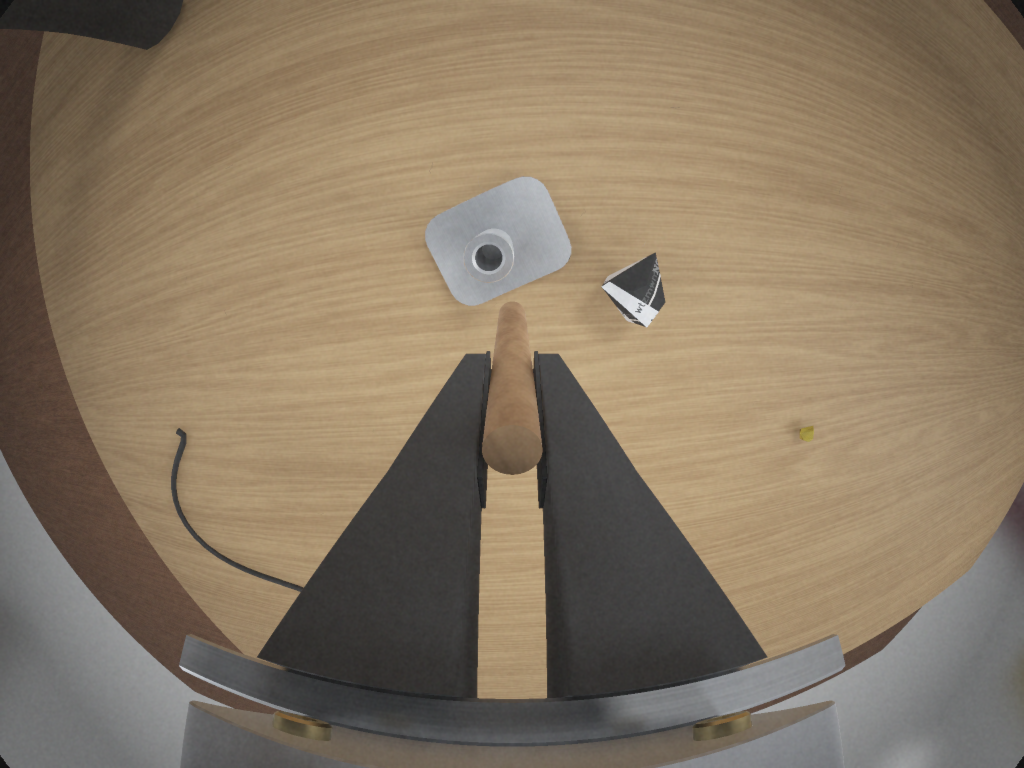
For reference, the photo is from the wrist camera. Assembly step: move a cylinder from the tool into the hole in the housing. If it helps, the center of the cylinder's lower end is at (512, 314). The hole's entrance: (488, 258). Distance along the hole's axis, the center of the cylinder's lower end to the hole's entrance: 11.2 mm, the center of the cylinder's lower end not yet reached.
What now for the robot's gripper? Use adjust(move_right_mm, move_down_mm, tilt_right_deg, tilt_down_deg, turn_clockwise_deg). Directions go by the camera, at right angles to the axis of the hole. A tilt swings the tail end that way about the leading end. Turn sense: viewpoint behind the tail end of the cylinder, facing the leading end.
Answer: adjust(-8.3, -18.2, 0, 0, 0)
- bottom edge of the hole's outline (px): (488, 271)
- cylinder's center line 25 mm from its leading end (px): (512, 336)
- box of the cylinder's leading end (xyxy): [498, 301, 525, 327]
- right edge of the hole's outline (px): (502, 258)
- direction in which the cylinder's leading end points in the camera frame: [0.00, -0.42, 0.91]
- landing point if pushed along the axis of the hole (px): (512, 306)
